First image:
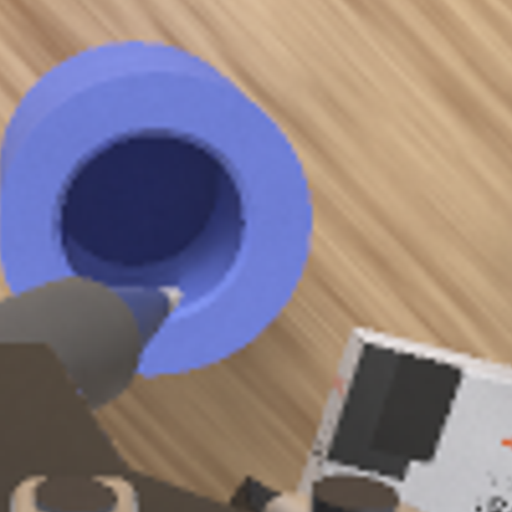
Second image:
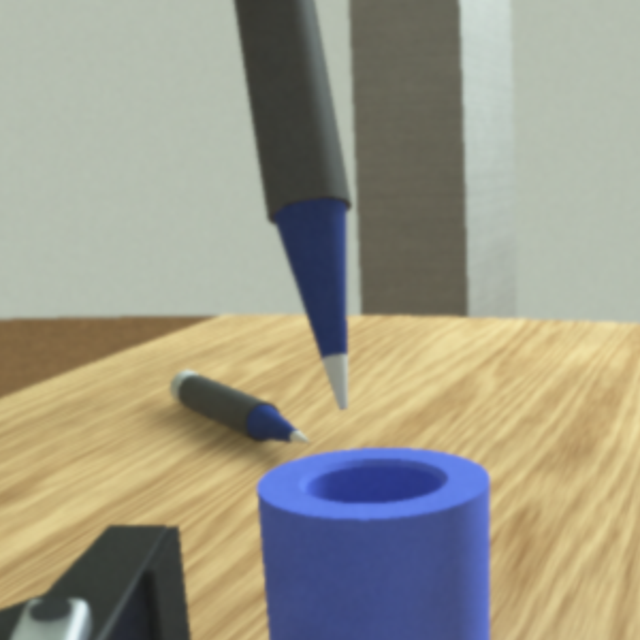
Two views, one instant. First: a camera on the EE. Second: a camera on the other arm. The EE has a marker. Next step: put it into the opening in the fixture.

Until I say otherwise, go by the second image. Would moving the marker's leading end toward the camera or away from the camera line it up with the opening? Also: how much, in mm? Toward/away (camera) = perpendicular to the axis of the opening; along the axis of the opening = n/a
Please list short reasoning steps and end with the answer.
Leading end at (343, 408), opening at (373, 479)
Gap along the axis ≈ 12.2 mm
Pushed straight in, it lands at (347, 488)
Its miss has a component of 8.1 px toward the camera
Scale that way ≈ 2.04 px/mm
Offset = 8.1 / 2.04 = 4.0 mm
Final answer: 4.0 mm away
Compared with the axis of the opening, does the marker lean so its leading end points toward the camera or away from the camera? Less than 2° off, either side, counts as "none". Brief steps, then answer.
If it were straight, the marker would be seen about 76° from end-on
It's seen about 98° from end-on
Its rear end leans 98 - 76 = 22° away from the camera, so its leading end points toward the camera
Final answer: toward
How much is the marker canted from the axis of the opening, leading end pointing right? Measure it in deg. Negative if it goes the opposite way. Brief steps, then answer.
Leading end at (343, 408)
50 mm back along its center line: (290, 95)
If it were straight, that would be at (328, 57)
The difference has a component of 43.7 px left
At about 6.87 px/mm, that's 43.7 / 6.87 = 6.4 mm
Its rear end leans asin(6.4 / 50) = 7° that way, so its leading end points right
Final answer: 7
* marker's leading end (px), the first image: (176, 295)
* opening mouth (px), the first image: (152, 226)
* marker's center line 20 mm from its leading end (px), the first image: (112, 325)
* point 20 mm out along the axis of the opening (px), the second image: (368, 349)
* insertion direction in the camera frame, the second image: [0.03, 0.94, 0.33]
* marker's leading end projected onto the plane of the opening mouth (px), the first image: (167, 272)
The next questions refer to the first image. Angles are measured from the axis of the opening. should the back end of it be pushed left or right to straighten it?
right
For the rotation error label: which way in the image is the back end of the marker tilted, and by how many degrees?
Left, 23°
